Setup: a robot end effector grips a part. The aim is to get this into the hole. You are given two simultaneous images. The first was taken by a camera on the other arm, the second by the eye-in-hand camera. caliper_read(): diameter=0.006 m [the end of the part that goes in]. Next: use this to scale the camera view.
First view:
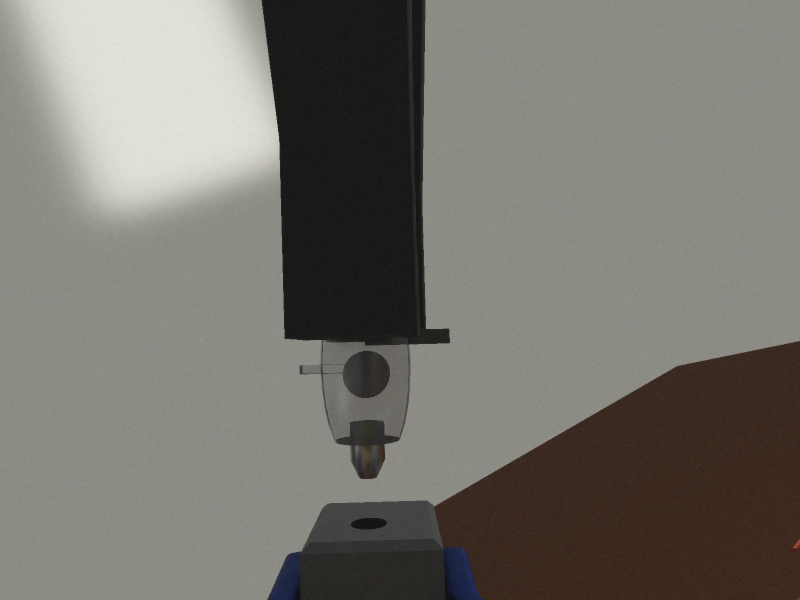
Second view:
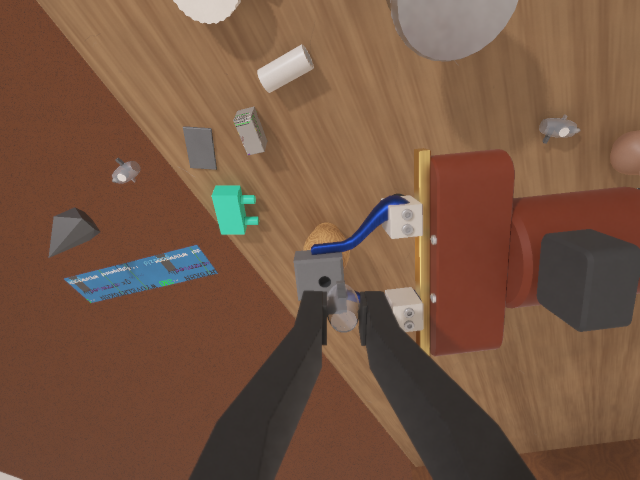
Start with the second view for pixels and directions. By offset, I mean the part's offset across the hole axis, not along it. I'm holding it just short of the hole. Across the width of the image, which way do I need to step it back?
To the left.

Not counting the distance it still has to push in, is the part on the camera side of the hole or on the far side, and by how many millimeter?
On the camera side, 1 mm.

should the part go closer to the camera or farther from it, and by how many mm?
farther from the camera, 1 mm
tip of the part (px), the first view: x=368, y=477
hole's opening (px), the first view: x=368, y=523
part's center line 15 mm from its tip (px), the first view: x=366, y=388
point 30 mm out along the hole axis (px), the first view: x=365, y=360
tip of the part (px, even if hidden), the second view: x=341, y=288
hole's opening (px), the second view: x=324, y=281
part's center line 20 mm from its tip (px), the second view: x=342, y=307
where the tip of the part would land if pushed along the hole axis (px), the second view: x=340, y=279
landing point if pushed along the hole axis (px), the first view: x=369, y=539
